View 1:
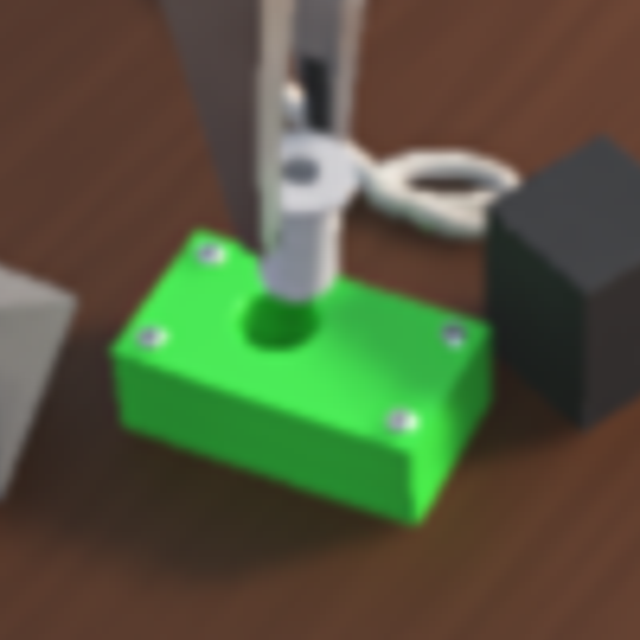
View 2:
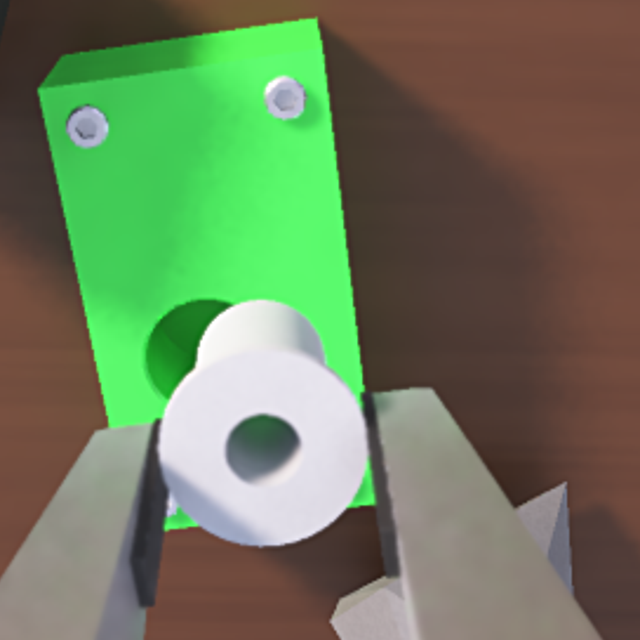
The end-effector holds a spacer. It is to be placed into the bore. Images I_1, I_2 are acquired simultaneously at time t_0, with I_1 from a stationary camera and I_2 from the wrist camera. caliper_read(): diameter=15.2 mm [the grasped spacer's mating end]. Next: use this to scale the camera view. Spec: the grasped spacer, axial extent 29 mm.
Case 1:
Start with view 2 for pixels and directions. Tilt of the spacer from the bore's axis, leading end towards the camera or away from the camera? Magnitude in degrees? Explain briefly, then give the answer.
If it were straight, the spacer would be seen about 23° from end-on
It's seen about 17° from end-on
Its tail end leans 23 - 17 = 6° towards the camera, so its leading end points away from the camera
=> Away, 6°
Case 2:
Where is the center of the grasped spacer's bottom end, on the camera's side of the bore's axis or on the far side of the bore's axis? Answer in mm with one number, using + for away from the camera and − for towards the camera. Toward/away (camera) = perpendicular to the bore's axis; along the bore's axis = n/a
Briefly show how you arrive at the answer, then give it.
View 2: leading end at (261, 362), bore at (207, 359)
View 1: leading end at (296, 270), bore at (277, 319)
Let g be the gap along the axis, d the offset away from view 2's camera, and s the offset to the right in view 2
s ≈ 6.9 mm
In view 2 it looks -0.3 mm out along the axis: 0.4 g + 0.92 d - 0.04 s = -0.3
In view 1 it looks 9.3 mm out along the axis: 0.68 g + 0.49 d - 0.55 s = 9.3
Solving: g = 28.1 mm, d = -12.2 mm
=> -12.2
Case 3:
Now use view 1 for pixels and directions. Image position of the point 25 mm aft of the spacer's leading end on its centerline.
(300, 186)
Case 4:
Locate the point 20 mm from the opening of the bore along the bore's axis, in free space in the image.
(272, 251)
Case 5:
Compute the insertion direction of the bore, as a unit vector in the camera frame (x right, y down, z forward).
[-0.04, 0.66, 0.75]
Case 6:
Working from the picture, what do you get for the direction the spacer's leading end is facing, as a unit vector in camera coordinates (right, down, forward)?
[-0.13, 0.61, 0.78]
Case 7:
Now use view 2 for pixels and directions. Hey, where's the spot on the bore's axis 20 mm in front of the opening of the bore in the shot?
(201, 421)
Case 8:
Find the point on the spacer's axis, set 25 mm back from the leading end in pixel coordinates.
(263, 435)
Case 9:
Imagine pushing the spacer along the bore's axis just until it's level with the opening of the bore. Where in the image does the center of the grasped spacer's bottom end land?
(262, 281)
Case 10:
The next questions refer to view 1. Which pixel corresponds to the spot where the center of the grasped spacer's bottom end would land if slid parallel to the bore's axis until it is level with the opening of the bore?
(303, 365)
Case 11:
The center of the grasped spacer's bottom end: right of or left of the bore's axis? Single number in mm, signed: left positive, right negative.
-4.4
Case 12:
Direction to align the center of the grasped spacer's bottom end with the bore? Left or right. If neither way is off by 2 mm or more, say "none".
Left
